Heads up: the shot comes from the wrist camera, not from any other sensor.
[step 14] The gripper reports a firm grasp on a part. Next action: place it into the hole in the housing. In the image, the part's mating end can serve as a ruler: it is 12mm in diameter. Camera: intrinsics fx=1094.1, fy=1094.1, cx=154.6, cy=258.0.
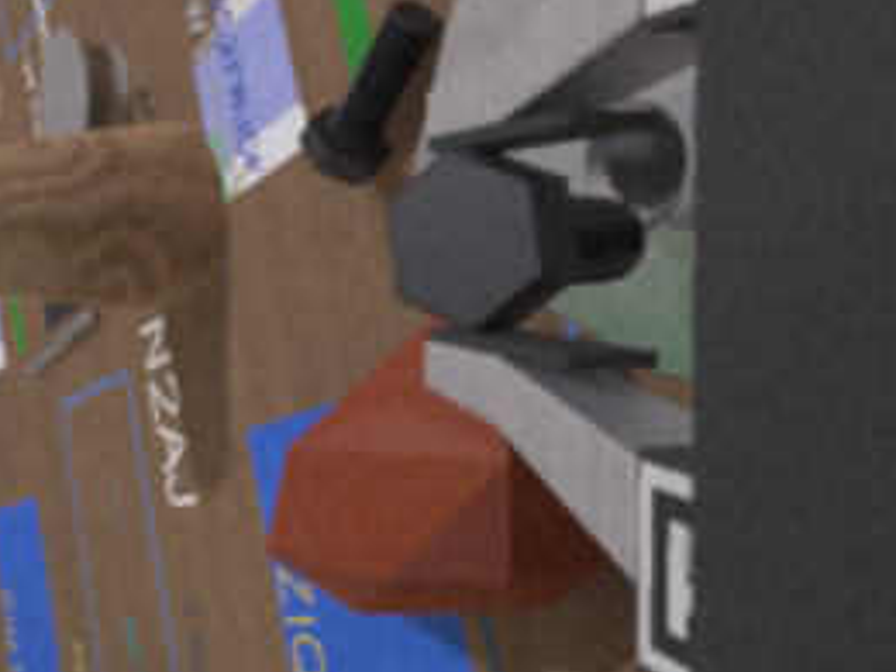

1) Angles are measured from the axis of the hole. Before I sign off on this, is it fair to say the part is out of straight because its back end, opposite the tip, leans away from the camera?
No
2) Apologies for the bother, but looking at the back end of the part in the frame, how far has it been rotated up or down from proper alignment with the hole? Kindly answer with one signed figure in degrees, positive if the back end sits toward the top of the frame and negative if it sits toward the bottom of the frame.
+2°
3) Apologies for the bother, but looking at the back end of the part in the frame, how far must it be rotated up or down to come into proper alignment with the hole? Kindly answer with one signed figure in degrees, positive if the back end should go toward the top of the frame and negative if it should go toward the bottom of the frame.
-2°
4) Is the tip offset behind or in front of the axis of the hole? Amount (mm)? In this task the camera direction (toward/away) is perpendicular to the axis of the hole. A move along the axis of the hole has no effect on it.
Behind, 0.3 mm
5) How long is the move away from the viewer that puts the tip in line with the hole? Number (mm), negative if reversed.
-0.3
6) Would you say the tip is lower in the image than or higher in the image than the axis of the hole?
Lower
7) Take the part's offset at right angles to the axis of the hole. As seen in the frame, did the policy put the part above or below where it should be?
Below
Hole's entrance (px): x=633, y=161
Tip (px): x=603, y=239
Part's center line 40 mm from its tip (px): x=470, y=239
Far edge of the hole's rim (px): x=595, y=164
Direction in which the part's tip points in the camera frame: [0.67, -0.01, 0.74]
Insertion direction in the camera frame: [0.90, -0.05, 0.43]
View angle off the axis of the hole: 41°
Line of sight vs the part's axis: 20°
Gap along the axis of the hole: 5.8 mm
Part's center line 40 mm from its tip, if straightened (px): x=362, y=254
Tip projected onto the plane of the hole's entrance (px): x=634, y=237
